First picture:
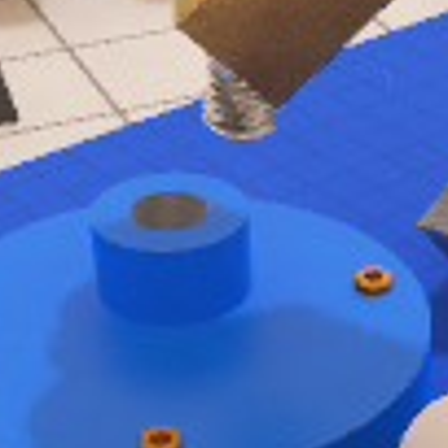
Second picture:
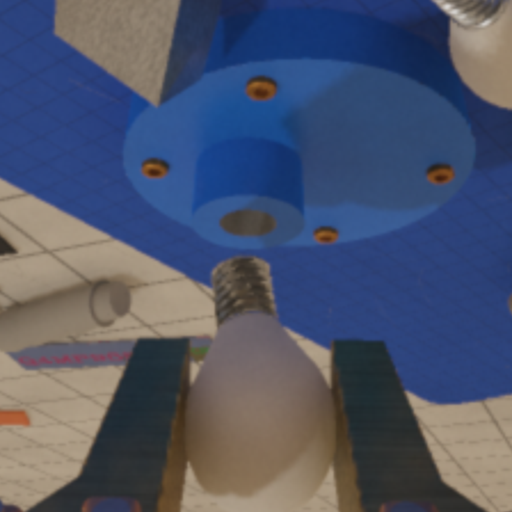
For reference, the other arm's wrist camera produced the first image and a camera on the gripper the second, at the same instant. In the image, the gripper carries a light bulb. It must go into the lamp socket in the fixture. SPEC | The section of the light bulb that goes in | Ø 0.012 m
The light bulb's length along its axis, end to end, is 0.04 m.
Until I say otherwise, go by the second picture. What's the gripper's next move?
Tilt the light bulb's back end 8.5 deg left and 8.1 deg farther from the camera, pivoting on its leading end. Shift the light bulb 1.5 mm right and 12.0 mm farther from the camera. Then slide it straight in.
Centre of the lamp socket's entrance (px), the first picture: (169, 210)
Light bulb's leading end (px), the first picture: (239, 120)
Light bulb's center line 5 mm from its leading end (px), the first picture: (242, 94)
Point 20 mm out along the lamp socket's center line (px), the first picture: (160, 99)
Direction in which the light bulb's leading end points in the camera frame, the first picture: [-0.16, 0.70, 0.69]
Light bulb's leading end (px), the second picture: (240, 270)
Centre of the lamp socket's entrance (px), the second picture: (248, 223)
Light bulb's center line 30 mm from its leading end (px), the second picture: (262, 441)
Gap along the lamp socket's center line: 15.5 mm
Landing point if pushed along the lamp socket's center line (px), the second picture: (241, 197)
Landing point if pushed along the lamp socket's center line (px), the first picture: (243, 204)
